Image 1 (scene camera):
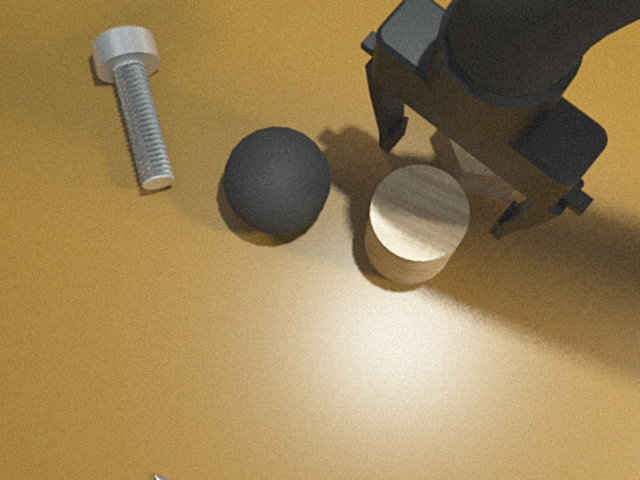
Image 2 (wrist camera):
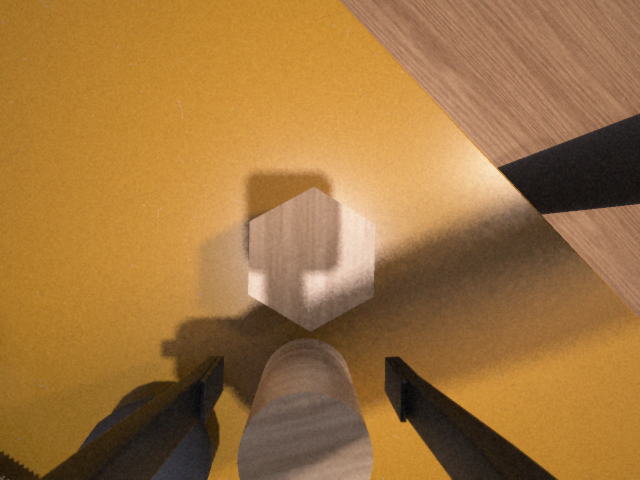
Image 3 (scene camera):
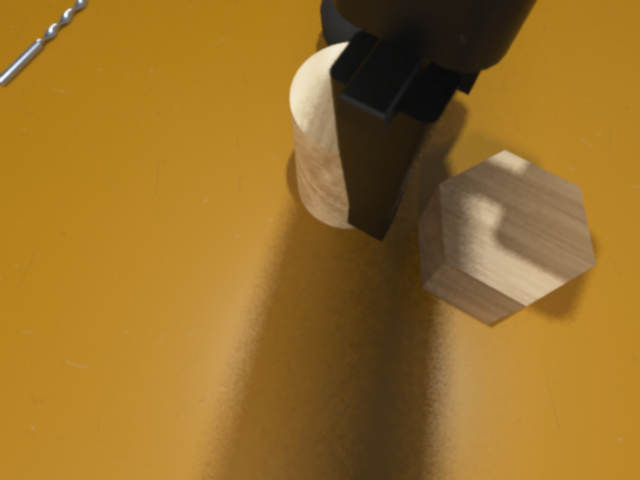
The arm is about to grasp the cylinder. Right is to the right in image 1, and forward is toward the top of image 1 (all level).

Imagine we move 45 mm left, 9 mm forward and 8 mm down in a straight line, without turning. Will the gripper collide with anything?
Yes
